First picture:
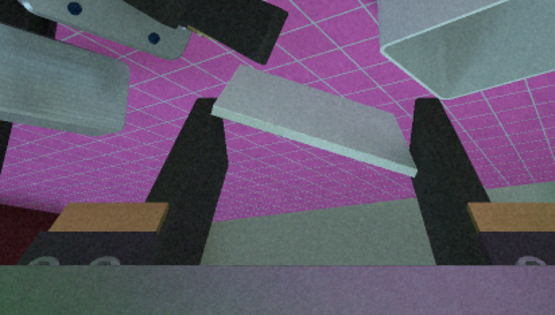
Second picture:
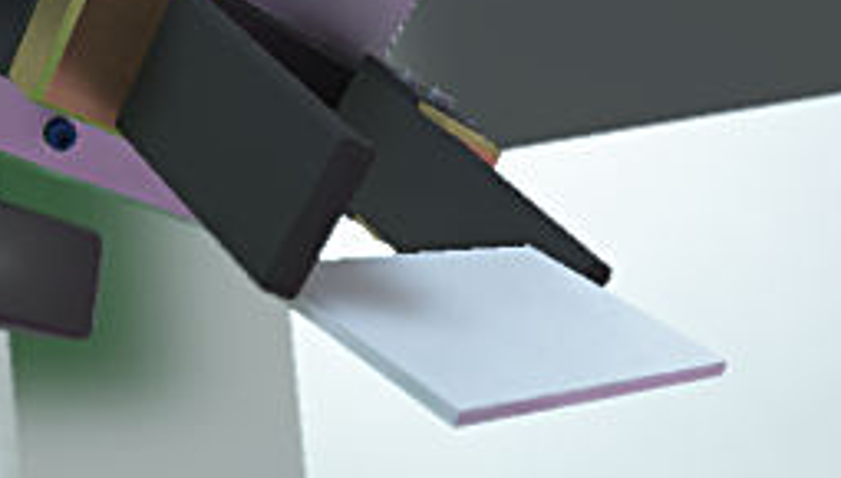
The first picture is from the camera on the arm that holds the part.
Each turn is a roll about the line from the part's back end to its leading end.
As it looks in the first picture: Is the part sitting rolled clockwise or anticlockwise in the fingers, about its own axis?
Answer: clockwise
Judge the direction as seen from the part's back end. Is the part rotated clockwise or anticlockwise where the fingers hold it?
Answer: clockwise
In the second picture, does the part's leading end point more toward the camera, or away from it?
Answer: toward
